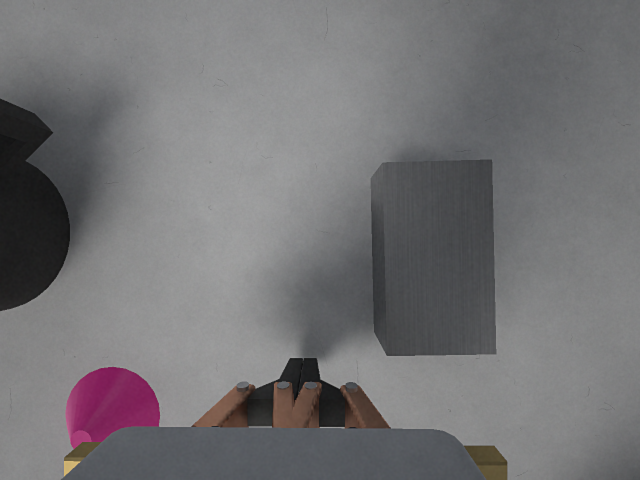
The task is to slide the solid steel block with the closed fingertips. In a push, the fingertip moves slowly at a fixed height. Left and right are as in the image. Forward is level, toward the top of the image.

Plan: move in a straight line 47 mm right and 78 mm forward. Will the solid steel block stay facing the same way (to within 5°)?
No
